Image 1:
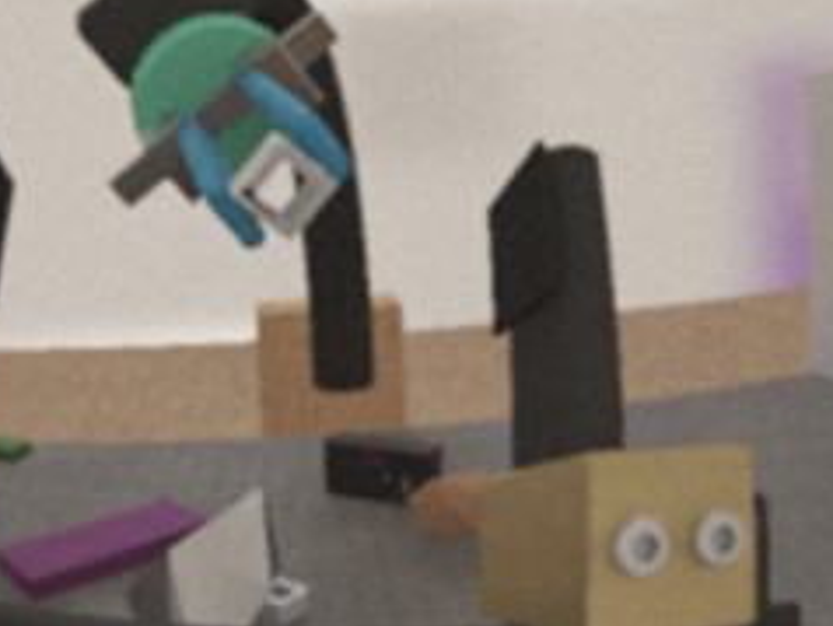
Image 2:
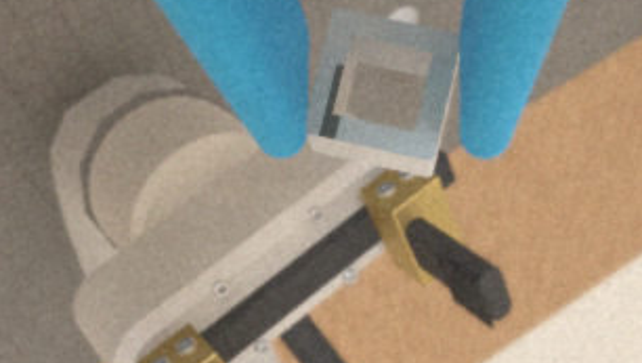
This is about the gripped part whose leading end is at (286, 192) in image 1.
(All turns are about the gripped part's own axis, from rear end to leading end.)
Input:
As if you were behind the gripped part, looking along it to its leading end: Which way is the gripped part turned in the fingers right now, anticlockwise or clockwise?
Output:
clockwise
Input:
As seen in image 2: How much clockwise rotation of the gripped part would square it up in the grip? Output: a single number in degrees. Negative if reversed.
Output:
-13
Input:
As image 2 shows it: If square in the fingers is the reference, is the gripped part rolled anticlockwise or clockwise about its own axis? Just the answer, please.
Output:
clockwise
